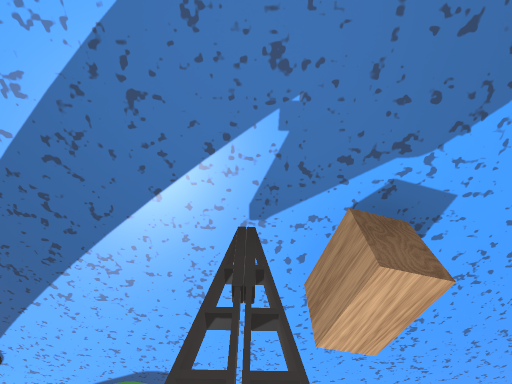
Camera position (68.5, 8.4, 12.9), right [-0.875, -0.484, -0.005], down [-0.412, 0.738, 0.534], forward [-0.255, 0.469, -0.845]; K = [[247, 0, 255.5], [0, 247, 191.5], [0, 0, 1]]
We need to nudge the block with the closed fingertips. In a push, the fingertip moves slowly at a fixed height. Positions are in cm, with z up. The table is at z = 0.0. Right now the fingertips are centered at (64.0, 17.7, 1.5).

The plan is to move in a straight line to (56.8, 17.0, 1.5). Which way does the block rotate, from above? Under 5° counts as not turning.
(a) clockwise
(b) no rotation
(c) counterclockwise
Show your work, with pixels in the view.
The push goes from (246, 235) to (346, 267).
In the view, it goes mostly right.
The center of mass is at (362, 283). Projected to the push's height, it's at (357, 272).
The push's line passes through the center of mass.
Pushing right, through the center of mass, slides it with almost no turn.
Answer: b

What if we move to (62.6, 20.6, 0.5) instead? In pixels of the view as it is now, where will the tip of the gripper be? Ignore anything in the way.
(245, 259)

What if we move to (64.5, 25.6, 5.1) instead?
(179, 353)

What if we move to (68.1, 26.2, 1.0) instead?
(146, 285)

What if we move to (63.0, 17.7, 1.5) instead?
(260, 240)

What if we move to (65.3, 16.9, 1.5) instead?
(233, 218)

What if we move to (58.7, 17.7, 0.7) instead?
(314, 255)
